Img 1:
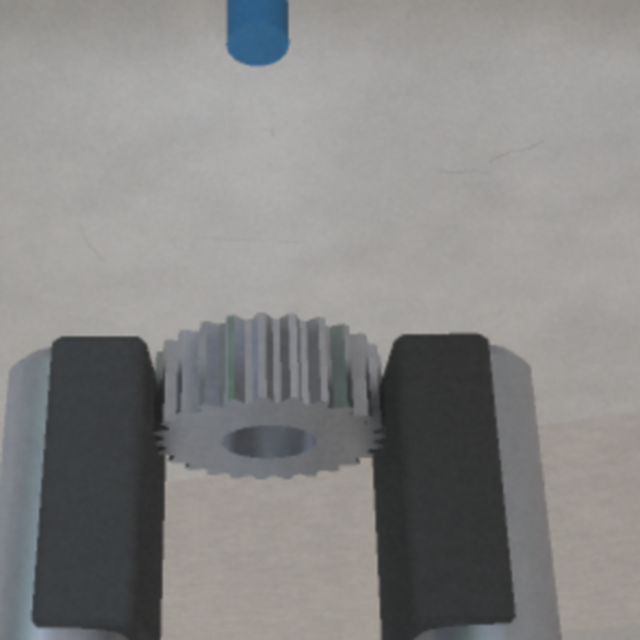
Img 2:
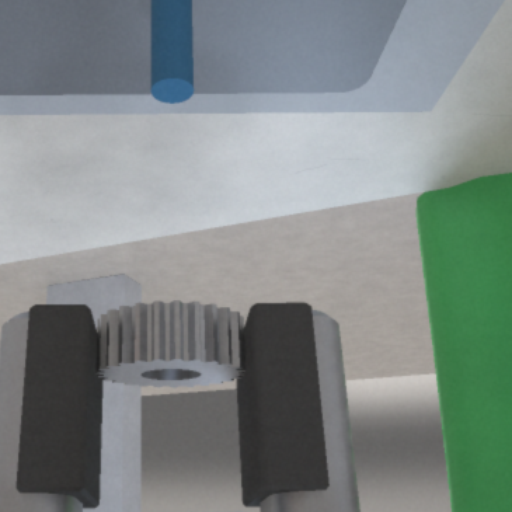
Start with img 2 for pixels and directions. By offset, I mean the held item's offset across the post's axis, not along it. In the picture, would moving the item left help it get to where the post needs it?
No

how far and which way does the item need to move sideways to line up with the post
0.7 mm right

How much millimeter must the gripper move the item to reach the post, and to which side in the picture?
0.7 mm to the right
